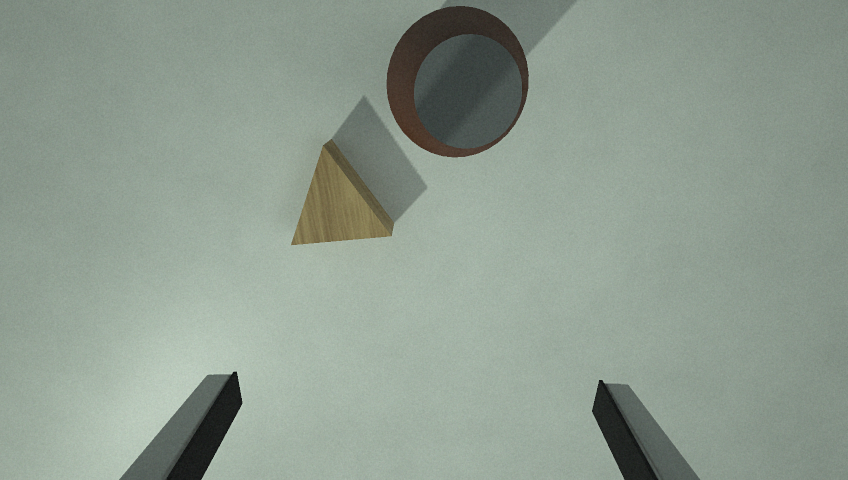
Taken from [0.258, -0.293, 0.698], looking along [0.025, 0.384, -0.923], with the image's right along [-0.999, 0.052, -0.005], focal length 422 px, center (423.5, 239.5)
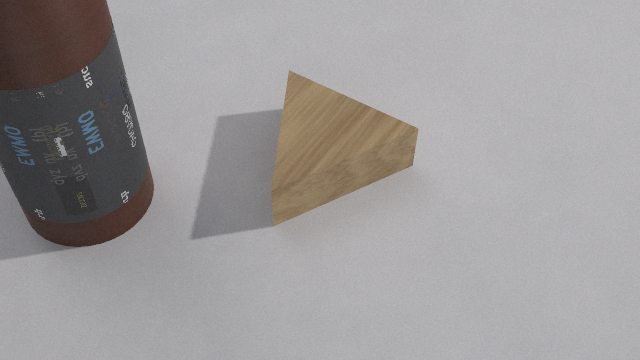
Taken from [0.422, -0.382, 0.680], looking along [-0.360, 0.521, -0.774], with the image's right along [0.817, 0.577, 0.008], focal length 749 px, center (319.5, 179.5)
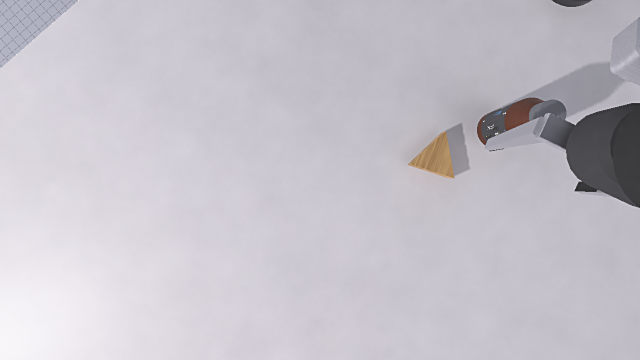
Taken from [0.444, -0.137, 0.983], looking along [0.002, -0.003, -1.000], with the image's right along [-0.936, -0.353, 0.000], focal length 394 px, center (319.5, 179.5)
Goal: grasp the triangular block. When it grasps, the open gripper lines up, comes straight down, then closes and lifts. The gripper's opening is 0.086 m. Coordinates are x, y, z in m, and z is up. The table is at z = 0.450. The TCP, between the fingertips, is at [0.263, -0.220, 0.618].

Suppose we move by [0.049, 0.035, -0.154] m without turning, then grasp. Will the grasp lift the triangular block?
No.
